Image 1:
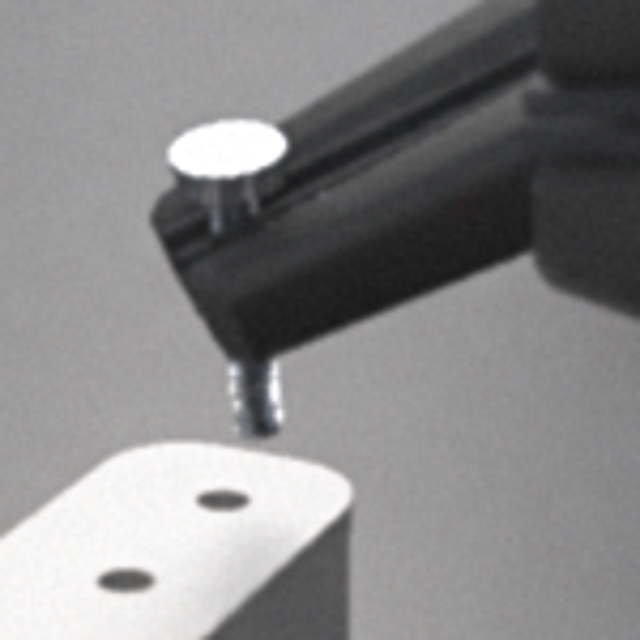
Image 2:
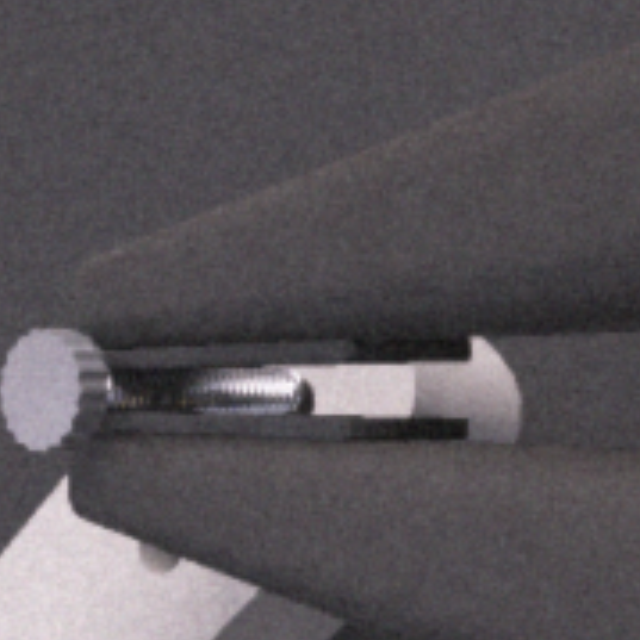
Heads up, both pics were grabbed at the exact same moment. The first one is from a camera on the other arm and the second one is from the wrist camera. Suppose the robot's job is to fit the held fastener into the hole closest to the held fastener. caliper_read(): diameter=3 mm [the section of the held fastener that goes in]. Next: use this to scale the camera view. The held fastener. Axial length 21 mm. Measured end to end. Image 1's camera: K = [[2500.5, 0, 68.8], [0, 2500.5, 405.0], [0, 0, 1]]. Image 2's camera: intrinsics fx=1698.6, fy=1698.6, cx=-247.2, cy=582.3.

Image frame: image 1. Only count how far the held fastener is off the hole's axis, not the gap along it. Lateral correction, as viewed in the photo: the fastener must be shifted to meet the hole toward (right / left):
Left
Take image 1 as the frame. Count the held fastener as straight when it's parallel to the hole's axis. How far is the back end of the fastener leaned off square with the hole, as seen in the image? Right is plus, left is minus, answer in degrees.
-6°
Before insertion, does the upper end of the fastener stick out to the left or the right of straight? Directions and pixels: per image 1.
left
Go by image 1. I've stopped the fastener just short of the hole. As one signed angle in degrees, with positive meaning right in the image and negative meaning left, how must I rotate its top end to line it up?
6°
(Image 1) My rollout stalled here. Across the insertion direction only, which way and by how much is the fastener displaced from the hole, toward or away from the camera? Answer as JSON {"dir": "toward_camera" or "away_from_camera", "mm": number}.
{"dir": "away_from_camera", "mm": 1.1}
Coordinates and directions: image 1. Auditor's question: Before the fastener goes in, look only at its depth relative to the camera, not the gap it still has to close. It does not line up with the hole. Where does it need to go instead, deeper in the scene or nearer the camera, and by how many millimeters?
Nearer the camera, 1.1 mm
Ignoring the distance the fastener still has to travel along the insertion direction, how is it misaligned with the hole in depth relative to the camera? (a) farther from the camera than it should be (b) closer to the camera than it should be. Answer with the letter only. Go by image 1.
a
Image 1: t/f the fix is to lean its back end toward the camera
false
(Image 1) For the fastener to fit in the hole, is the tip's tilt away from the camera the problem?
Yes
